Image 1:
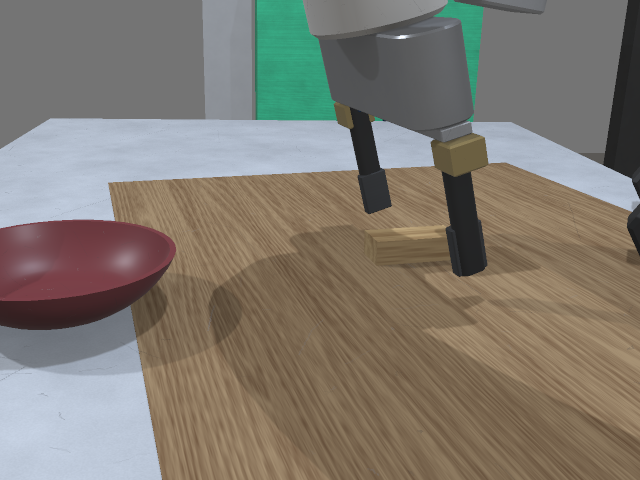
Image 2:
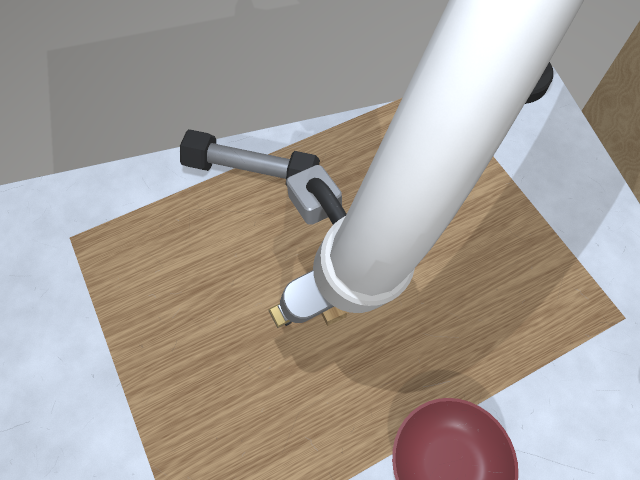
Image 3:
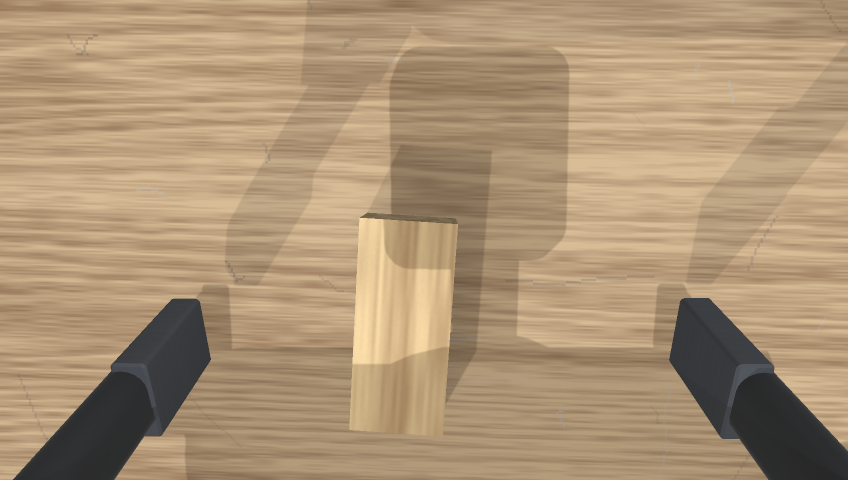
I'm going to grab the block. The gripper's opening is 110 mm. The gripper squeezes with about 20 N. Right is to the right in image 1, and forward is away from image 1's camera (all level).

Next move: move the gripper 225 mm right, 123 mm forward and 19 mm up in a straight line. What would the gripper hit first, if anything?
The dumbbell
